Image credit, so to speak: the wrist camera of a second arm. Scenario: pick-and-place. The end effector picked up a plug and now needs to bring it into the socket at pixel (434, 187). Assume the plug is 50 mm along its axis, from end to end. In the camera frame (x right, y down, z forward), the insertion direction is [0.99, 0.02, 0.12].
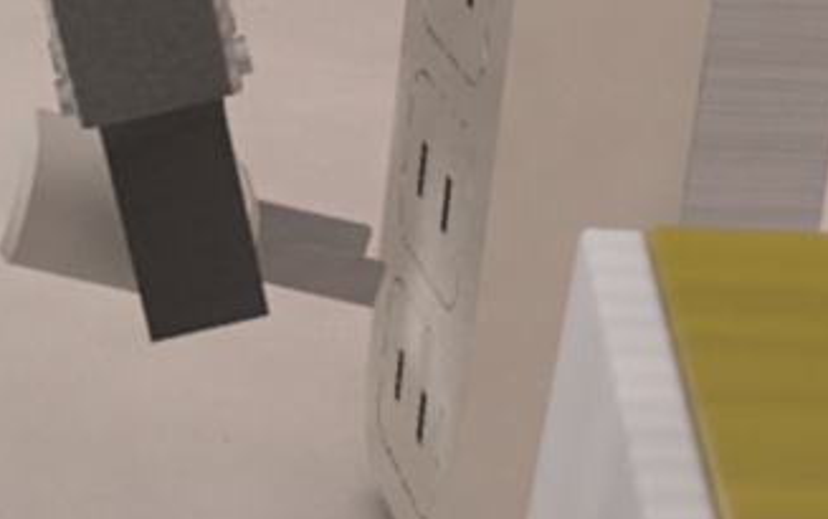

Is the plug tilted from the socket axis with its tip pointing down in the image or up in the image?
Down
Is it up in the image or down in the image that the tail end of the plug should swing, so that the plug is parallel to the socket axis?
Down
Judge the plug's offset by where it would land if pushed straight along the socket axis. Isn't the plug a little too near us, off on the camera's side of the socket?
No
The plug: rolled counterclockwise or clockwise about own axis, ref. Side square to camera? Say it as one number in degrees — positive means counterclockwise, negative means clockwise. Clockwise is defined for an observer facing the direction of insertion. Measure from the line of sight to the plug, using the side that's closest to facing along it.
-20
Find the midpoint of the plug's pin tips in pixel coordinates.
(373, 266)
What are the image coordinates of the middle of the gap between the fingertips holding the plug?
(190, 253)
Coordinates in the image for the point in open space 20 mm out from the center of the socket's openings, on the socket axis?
(283, 184)
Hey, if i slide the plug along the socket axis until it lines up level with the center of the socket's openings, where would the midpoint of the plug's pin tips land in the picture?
(414, 267)
